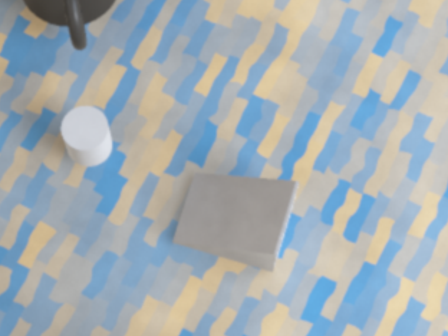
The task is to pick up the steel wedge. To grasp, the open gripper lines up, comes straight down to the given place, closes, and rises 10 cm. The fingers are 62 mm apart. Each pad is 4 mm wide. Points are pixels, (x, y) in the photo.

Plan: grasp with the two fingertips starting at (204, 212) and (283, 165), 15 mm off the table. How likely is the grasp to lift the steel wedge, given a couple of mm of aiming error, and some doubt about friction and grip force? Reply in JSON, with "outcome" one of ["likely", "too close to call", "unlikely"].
{"outcome": "unlikely"}
